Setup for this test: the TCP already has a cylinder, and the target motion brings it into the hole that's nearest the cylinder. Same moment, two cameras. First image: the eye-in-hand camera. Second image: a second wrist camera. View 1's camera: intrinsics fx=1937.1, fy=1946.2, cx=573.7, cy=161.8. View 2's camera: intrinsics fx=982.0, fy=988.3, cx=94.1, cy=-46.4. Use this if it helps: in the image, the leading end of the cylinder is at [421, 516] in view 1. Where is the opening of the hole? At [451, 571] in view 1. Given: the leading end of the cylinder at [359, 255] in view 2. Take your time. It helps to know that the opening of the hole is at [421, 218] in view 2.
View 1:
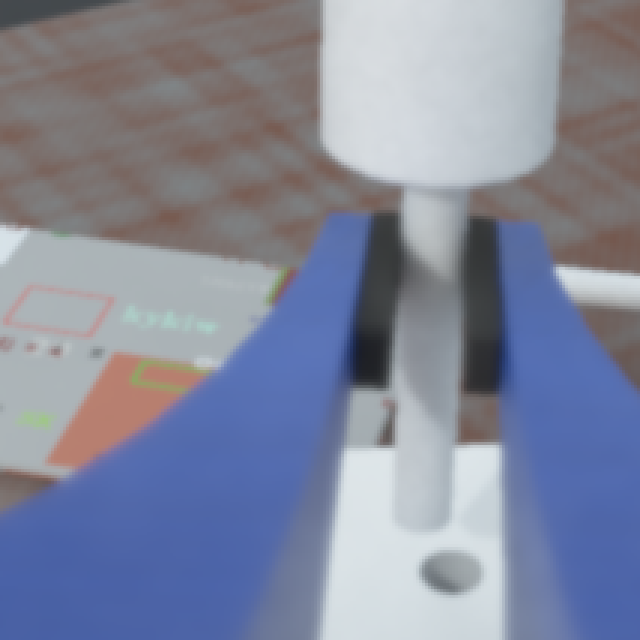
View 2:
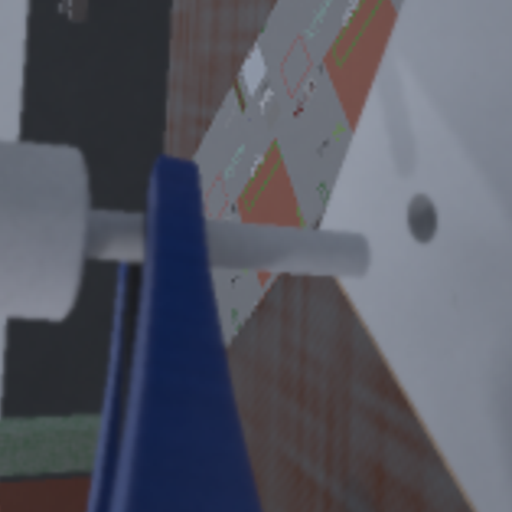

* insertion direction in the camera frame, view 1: [-0.08, 0.87, 0.49]
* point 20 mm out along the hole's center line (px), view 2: [254, 215]
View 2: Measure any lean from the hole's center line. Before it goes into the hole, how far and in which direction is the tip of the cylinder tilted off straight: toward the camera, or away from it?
4° toward the camera
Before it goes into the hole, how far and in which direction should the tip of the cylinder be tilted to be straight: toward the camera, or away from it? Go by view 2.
4° away from the camera
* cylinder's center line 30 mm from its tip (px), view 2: [81, 232]
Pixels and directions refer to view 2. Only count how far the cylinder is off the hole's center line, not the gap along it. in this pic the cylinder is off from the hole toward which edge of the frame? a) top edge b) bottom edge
b
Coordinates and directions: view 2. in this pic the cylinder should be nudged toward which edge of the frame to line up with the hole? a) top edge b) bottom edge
a
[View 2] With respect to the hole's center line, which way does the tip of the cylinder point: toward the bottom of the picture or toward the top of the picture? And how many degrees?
down, 4°
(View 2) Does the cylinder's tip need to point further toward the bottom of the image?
No
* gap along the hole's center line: 8 mm
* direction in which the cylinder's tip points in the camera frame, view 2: [0.97, 0.14, 0.20]
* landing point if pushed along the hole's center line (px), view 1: [417, 595]
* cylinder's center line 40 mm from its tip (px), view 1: [442, 23]
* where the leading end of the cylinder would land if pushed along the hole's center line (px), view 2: [424, 255]
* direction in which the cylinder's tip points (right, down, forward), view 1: [-0.07, 0.91, 0.41]
